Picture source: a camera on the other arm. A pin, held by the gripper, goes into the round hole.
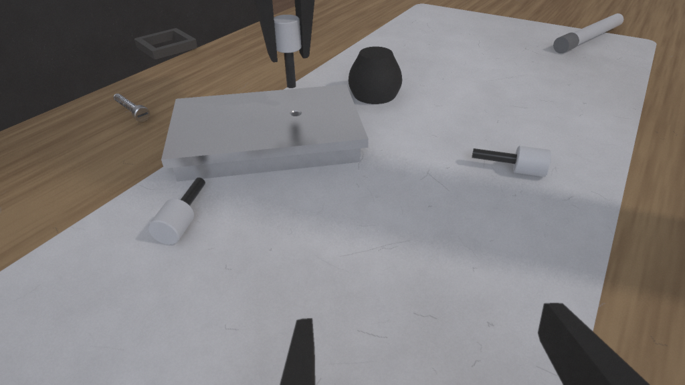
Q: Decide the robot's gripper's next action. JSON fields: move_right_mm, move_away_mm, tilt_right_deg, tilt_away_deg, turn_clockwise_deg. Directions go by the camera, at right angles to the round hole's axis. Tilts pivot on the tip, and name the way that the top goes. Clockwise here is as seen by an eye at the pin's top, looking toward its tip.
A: {"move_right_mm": 1.0, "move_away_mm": -8.0, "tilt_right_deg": 0, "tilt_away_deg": 0, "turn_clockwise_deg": 0}
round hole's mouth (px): x=295, y=113
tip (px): x=291, y=86
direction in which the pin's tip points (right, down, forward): [0.01, 0.79, 0.62]
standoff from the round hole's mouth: 12 mm
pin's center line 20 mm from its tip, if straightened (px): x=288, y=50
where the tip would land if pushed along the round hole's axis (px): x=293, y=106
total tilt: 0°
